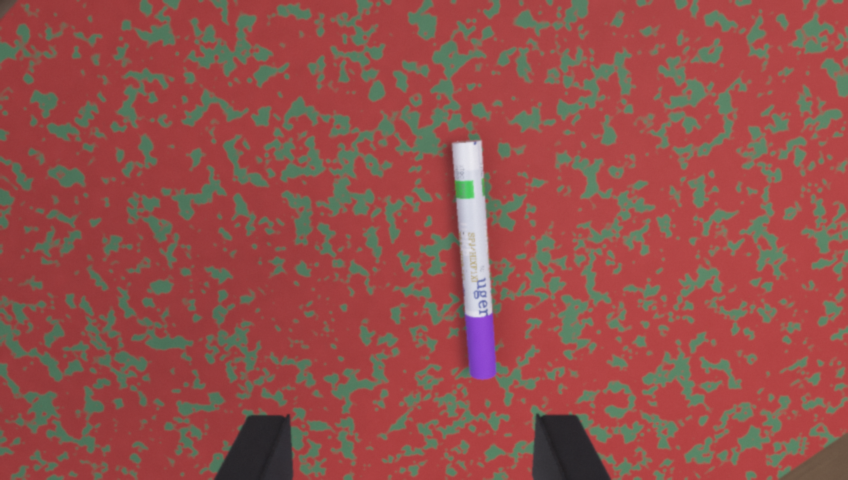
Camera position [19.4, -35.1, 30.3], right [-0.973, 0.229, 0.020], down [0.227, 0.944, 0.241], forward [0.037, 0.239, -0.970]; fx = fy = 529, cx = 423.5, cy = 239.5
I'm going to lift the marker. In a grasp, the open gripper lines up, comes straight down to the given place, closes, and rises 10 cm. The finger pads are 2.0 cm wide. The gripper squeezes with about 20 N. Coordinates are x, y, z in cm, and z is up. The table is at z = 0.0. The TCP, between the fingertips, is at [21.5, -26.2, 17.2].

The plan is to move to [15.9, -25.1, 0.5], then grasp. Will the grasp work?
Yes.

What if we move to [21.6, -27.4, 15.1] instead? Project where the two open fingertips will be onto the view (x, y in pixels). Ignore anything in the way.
[292, 369] and [509, 369]

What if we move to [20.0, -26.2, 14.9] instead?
[354, 391] and [565, 391]

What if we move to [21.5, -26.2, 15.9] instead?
[301, 419] and [524, 419]

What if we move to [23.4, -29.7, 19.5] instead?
[140, 393] and [446, 392]

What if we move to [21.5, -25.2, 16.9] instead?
[303, 466] and [537, 465]
